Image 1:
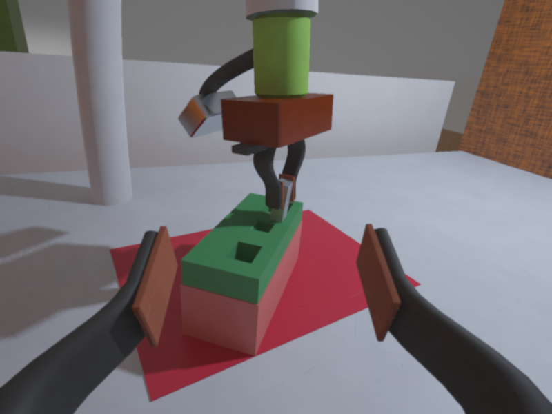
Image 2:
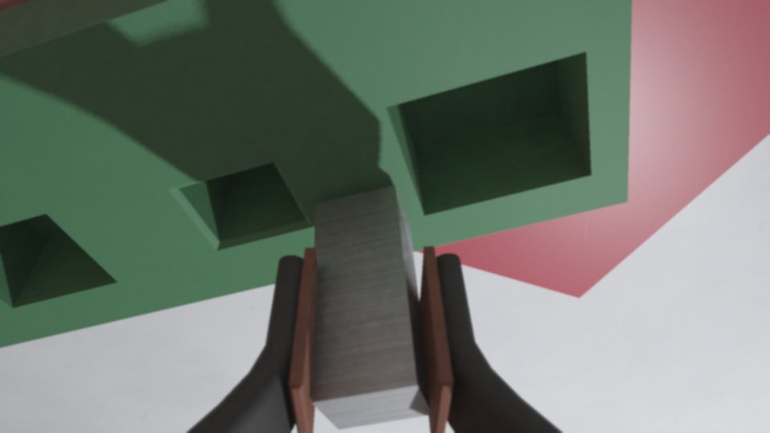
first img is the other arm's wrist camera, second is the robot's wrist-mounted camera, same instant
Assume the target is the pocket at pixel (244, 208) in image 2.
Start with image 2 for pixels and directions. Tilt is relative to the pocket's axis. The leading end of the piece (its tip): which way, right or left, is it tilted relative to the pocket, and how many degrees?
Left, 2°

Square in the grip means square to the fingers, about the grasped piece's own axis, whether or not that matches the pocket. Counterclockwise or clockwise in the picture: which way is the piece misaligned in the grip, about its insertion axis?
counterclockwise

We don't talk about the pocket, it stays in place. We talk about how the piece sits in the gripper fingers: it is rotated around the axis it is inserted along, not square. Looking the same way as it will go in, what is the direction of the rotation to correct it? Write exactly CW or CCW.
CW

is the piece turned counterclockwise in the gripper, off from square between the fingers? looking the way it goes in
yes

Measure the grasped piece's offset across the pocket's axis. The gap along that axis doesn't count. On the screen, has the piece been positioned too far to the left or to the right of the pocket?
It has been positioned too far to the right.

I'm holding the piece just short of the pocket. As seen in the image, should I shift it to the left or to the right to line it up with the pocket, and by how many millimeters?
To the left, 21.8 mm

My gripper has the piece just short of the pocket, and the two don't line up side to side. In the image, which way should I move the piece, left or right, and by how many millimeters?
Left, 21.8 mm

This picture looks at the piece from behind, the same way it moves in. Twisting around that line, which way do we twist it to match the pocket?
Counterclockwise.

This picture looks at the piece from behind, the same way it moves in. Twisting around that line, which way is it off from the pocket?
Clockwise.

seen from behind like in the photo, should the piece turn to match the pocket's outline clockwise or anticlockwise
anticlockwise

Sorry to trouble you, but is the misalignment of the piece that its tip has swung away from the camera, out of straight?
No

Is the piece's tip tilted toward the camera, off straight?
Yes.

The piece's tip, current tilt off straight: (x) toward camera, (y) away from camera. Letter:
x
